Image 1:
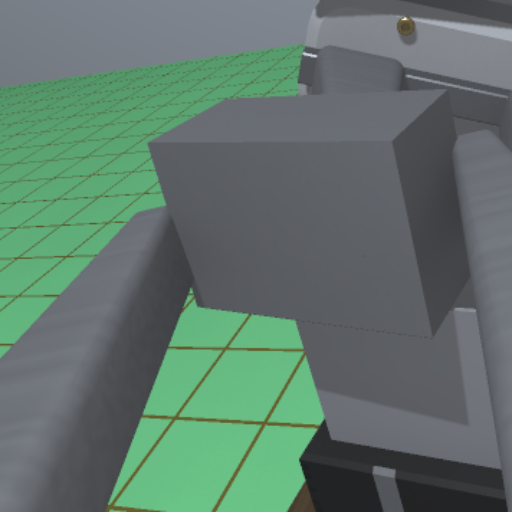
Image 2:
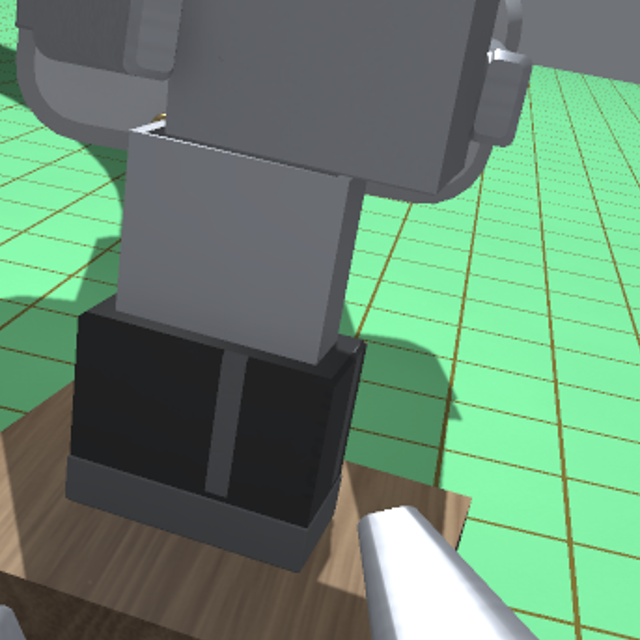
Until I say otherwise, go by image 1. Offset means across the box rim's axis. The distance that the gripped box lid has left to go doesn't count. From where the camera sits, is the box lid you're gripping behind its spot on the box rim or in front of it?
Behind

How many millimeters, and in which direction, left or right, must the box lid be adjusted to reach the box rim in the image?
7 mm, right

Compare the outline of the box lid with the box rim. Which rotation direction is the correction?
Counterclockwise

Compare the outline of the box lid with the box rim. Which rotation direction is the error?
Clockwise

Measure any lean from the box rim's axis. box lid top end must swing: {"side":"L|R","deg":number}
{"side":"L","deg":2}

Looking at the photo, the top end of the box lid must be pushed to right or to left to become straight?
left

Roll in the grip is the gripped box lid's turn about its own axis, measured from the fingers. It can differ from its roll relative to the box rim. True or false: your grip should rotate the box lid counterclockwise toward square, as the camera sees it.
True
